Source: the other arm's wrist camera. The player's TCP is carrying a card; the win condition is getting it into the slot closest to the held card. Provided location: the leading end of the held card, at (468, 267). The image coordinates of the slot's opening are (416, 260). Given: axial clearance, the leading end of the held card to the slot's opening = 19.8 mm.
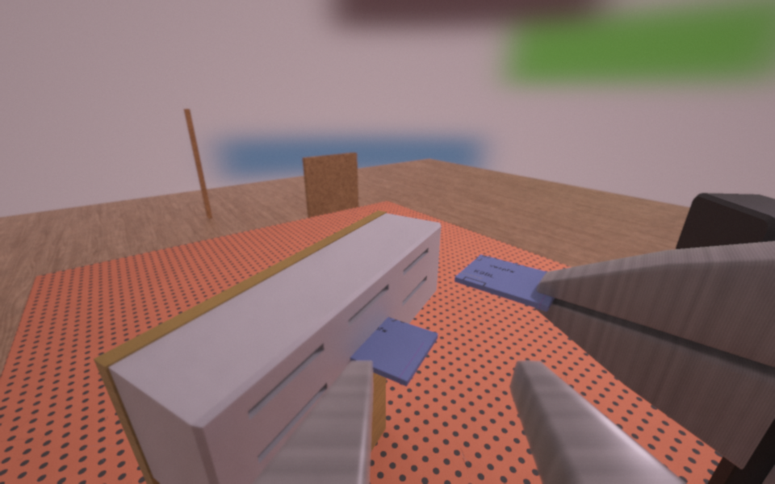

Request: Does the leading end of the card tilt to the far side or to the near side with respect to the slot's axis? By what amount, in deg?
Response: Far side, 7°

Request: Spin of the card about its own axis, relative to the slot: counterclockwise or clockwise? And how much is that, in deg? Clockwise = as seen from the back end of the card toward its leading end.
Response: 0°

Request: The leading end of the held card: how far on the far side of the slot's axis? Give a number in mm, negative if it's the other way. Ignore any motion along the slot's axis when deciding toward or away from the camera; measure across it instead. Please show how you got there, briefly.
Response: Leading end at (468, 267), slot at (416, 260)
Gap along the axis ≈ 19.8 mm
Pushed straight in, it lands at (421, 256)
Its miss has a component of 3.6 px to the far side
Scale that way ≈ 0.87 px/mm
Offset = 3.6 / 0.87 = 4.1 mm
So: 4.1
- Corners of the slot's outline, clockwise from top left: (403, 270), (428, 247), (428, 252), (403, 276)
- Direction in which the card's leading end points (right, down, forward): [-0.80, -0.23, 0.55]
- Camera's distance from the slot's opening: 13.8 cm
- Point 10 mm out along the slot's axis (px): (440, 266)
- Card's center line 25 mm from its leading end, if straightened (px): (536, 282)
